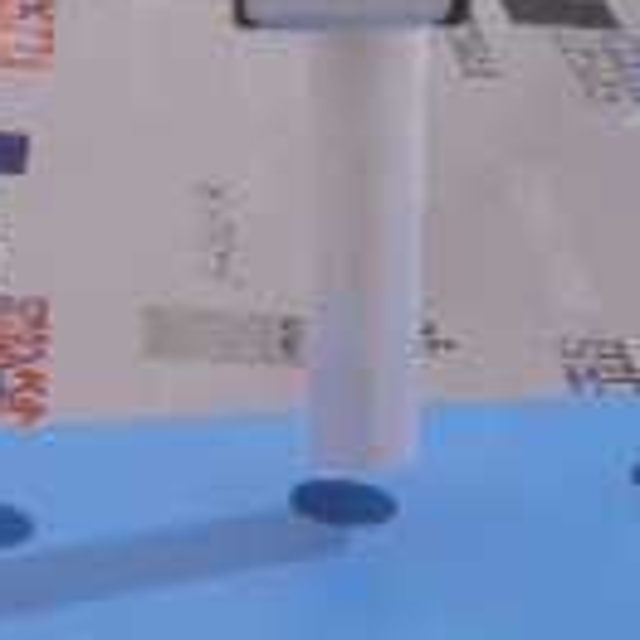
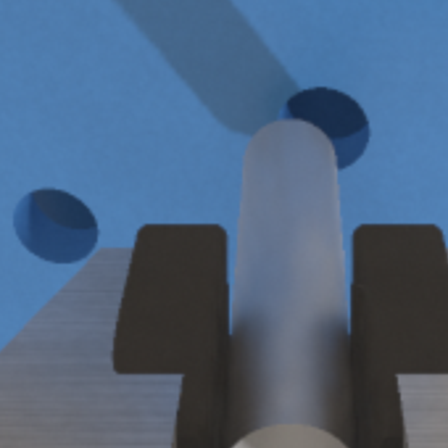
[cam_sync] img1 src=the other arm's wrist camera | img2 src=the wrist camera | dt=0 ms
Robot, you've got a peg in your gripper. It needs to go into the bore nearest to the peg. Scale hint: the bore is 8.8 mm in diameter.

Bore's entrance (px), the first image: (342, 502)
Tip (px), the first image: (361, 457)
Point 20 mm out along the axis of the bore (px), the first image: (377, 261)
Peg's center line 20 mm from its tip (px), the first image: (364, 197)
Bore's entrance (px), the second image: (322, 130)
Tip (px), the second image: (289, 163)
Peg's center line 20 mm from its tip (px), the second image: (289, 256)
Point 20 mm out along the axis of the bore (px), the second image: (294, 242)
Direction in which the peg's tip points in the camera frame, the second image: [0.00, -0.48, 0.88]
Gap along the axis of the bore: 5 mm
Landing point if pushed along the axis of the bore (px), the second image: (297, 137)
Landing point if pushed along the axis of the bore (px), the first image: (352, 516)
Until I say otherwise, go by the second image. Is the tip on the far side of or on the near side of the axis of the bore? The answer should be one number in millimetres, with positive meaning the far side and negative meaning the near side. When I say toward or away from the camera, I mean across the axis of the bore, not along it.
1
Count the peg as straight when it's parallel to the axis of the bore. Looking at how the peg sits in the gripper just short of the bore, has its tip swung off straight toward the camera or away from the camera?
Its tip has swung 9° away from the camera.
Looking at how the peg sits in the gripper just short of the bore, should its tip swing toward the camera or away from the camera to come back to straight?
Its tip should swing 9° toward the camera.
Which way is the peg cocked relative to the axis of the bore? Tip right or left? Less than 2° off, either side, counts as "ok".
Left
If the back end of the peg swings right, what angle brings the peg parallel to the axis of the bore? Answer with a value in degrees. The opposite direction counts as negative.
-6
